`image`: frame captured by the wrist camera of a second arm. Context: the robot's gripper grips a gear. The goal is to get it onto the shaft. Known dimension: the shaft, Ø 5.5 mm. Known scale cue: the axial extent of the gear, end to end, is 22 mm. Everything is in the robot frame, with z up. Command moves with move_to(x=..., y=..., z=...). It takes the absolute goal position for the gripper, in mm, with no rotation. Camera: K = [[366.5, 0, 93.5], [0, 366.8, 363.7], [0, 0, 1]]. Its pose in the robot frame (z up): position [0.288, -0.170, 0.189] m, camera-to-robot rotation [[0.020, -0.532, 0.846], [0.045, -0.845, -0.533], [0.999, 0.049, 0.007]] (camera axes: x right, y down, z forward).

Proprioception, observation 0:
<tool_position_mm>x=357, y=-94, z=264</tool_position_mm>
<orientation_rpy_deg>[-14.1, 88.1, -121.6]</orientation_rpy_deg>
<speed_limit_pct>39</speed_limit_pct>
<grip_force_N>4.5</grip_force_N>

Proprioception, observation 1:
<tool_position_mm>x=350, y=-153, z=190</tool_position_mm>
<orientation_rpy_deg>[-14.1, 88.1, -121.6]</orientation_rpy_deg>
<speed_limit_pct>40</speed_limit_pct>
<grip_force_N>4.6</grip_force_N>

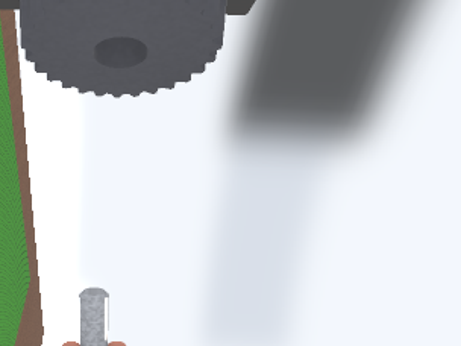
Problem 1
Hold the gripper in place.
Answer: move_to(x=350, y=-153, z=190)
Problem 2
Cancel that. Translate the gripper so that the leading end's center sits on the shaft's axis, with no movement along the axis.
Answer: move_to(x=356, y=-153, z=187)
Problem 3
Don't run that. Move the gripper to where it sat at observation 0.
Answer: move_to(x=357, y=-94, z=264)
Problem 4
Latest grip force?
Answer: 4.6 N
